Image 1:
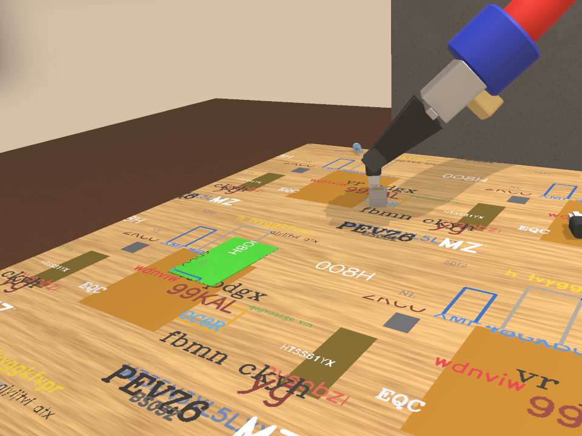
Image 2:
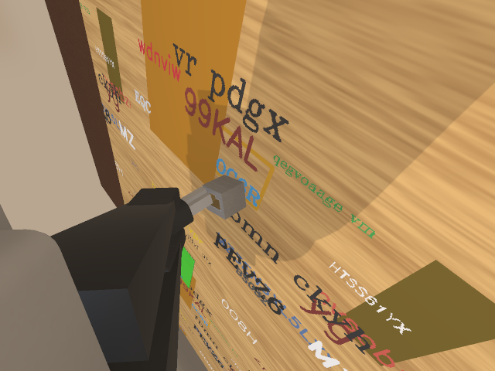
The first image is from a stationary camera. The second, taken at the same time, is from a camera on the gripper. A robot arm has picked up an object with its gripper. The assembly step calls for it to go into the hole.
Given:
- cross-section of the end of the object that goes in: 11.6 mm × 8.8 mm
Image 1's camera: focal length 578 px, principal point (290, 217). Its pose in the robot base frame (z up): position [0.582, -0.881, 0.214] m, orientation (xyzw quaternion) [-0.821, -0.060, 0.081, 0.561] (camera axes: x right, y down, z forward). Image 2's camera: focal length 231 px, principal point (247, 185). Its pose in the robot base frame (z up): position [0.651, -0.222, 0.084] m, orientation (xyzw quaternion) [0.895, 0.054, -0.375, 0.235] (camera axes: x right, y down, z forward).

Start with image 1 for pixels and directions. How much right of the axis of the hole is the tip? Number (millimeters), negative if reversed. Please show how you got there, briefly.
Tip at (374, 186), hole at (378, 189)
Gap along the axis ≈ 1.7 mm
Pushed straight in, it lands at (374, 187)
Its miss has a component of 3.3 px left
Scale that way ≈ 0.95 px/mm
Offset = 3.3 / 0.95 = 3.5 mm
Final answer: -3.5
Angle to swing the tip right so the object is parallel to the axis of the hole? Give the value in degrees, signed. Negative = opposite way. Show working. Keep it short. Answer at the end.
Tip at (374, 186)
10 mm back along its center line: (374, 177)
If it were straight, that would be at (374, 177)
The difference has a component of 0.5 px left
At about 0.95 px/mm, that's 0.5 / 0.95 = 0.5 mm
Its back end leans asin(0.5 / 10) = 3° that way, so its tip points right
Final answer: -3
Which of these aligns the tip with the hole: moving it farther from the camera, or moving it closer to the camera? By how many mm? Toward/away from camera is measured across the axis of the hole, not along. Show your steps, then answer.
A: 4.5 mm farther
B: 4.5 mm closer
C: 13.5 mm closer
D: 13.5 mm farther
Image 1: tip at (374, 186), hole at (378, 189)
Image 2: tip at (206, 195), hole at (213, 202)
Let g be the gap along the axis, d the offset away from image 1's camera, and s the offset to the right in image 1
s ≈ -3.5 mm
In image 1 it looks 3.1 mm out along the axis: 0.95 g + 0.32 d = 3.1
In image 2 it looks -5.7 mm across the axis (down is positive): -0.85 d + 0.53 s = -5.7
Solving: g = 1.7 mm, d = 4.5 mm
Final answer: B
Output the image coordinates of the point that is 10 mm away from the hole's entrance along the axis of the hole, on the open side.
(377, 180)
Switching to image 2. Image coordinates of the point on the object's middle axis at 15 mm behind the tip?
(184, 208)
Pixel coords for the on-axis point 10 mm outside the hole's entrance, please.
(199, 209)
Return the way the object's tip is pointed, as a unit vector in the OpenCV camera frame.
[0.71, -0.47, 0.52]
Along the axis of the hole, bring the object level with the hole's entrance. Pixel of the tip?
(208, 194)
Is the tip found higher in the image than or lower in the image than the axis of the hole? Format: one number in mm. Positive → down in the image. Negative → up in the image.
-5.7
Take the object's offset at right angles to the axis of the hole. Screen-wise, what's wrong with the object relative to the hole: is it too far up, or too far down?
It's too far up on the screen.
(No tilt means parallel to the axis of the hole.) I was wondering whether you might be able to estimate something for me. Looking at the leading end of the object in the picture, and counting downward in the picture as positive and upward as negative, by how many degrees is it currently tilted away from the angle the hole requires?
-4°
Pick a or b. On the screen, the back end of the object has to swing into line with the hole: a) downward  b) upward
b
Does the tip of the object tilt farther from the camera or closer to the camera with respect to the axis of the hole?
Closer
